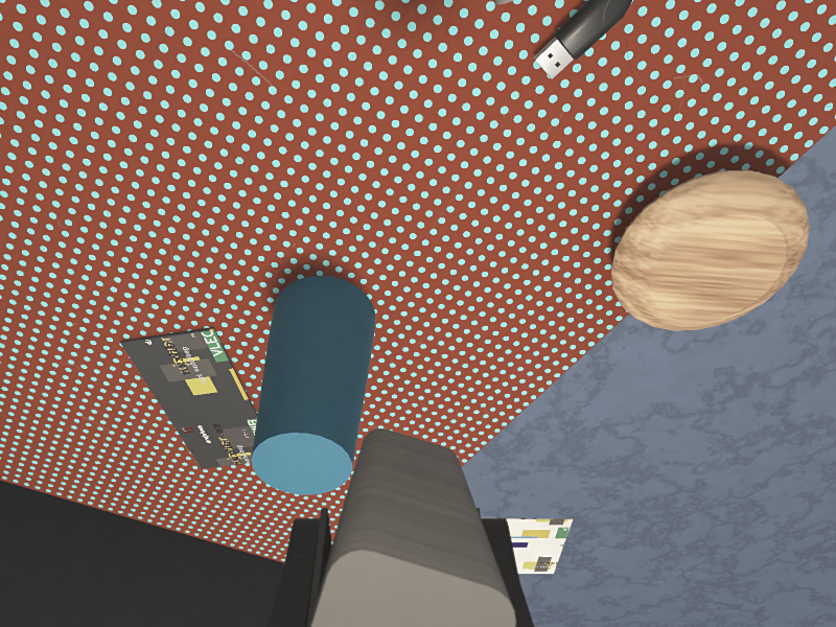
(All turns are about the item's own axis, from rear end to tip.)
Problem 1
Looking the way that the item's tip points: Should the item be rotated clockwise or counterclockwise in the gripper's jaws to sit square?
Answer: counterclockwise
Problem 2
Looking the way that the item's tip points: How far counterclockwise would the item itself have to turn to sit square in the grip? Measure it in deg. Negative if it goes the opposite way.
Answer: +17
